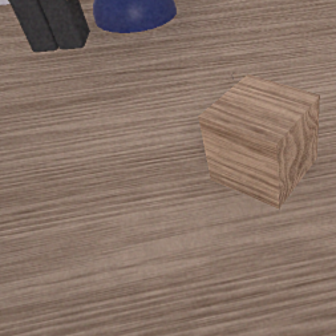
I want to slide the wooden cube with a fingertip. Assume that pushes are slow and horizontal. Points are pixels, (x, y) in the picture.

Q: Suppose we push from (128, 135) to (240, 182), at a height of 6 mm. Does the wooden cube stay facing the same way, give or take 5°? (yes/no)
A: no
